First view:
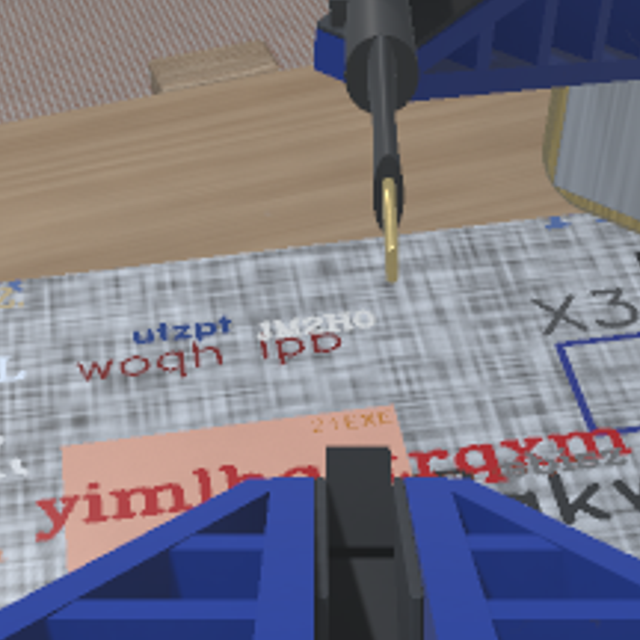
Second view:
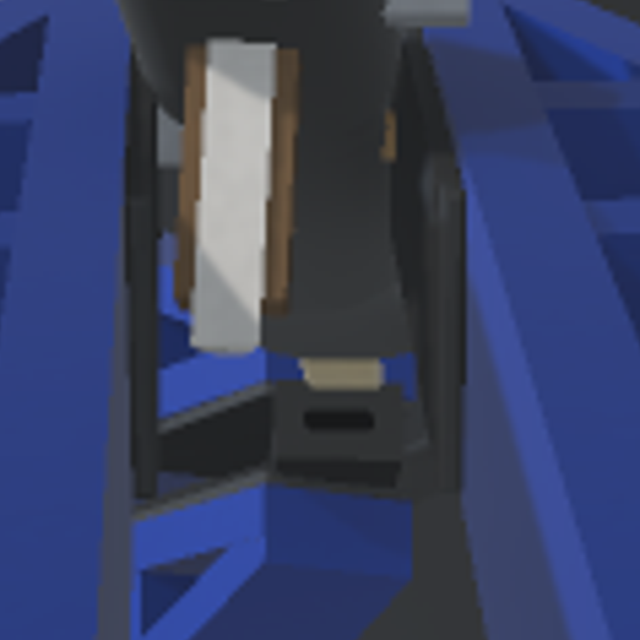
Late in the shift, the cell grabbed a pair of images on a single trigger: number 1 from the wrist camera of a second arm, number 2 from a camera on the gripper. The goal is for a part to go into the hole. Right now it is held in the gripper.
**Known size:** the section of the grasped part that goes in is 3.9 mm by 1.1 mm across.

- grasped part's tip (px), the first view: (392, 266)
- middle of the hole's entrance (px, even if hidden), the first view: (357, 483)
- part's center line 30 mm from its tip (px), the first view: (380, 51)
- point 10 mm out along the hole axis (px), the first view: (355, 394)
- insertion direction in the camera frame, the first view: [0.00, 0.71, -0.71]
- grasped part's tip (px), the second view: (344, 378)
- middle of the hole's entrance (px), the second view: (339, 420)
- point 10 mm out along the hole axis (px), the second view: (345, 381)
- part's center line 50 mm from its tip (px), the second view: (269, 44)
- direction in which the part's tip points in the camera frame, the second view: [0.10, 0.30, 0.95]
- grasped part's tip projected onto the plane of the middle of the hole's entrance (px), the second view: (327, 476)
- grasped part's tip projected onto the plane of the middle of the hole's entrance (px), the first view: (403, 477)

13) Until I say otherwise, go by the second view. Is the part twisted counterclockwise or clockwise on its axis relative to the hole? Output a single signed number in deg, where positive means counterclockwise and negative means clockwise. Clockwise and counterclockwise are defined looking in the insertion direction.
-2.0

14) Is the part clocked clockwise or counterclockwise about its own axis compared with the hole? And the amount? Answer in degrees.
clockwise, 2.0°

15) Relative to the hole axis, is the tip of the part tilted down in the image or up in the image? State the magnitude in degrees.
down, 0.8°

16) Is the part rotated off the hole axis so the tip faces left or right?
right

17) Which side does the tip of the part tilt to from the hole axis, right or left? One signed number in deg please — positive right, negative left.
5.1

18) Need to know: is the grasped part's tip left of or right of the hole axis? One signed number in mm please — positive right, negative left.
-1

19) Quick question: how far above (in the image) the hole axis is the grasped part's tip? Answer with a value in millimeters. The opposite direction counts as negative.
-3

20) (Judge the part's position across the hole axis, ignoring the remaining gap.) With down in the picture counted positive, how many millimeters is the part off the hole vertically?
3 mm

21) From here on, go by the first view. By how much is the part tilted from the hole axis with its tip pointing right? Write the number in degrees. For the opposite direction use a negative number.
0.4

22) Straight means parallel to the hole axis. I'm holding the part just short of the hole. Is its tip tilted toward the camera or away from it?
Away from the camera.

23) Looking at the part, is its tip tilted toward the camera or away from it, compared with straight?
away
